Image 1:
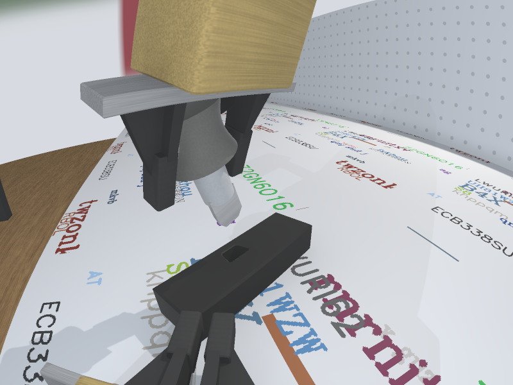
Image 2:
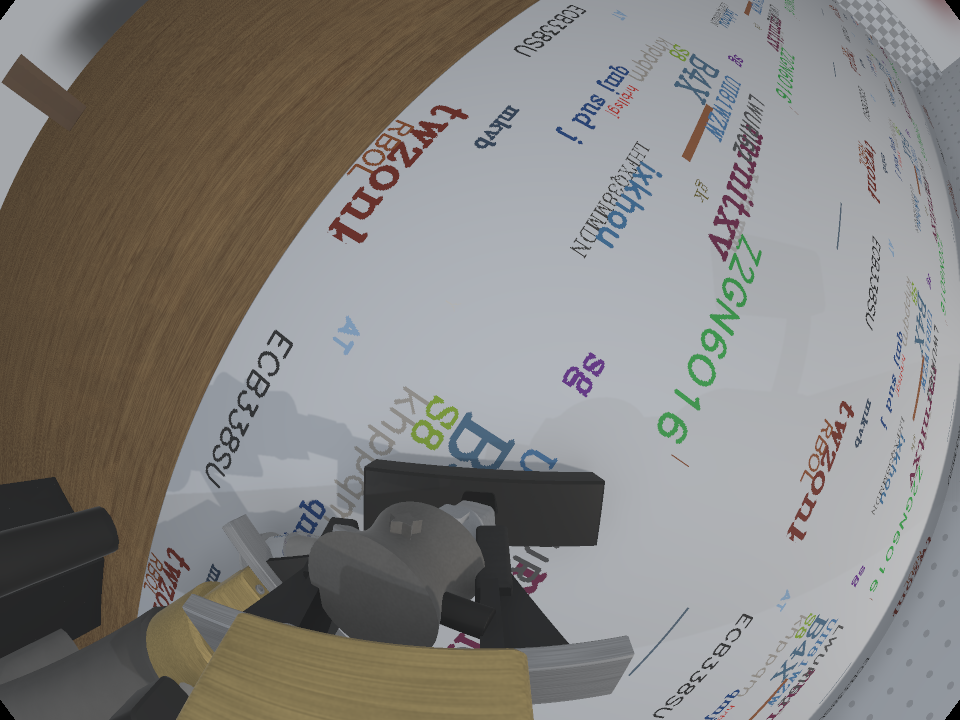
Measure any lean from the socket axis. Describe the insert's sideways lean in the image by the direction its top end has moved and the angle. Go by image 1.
Left, 14°
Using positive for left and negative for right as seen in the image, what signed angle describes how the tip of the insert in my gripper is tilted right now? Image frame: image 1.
-14°
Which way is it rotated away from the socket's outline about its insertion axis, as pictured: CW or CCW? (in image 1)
CW
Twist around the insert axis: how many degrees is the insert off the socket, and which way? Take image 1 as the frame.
6°, clockwise
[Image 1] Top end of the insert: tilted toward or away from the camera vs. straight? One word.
toward
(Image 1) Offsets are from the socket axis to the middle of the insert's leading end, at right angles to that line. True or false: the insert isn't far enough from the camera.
False
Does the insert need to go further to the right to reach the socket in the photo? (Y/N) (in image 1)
Y
